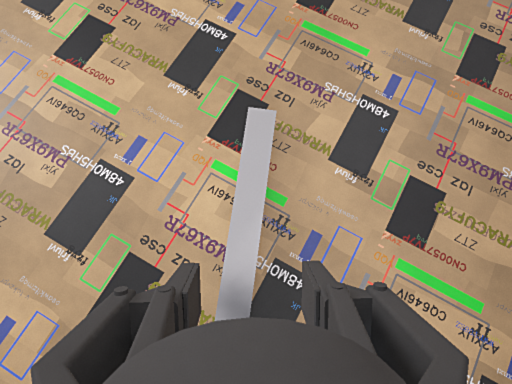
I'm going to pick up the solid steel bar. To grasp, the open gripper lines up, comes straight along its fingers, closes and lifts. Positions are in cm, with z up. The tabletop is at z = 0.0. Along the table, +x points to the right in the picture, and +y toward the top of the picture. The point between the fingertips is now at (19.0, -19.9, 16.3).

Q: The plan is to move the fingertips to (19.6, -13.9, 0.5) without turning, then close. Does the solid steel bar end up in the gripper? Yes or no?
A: No

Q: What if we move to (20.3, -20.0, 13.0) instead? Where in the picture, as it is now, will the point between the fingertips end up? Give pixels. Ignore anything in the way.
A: (274, 289)

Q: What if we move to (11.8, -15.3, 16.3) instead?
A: (103, 189)

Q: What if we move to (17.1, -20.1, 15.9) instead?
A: (210, 292)

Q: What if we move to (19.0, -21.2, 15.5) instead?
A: (251, 315)
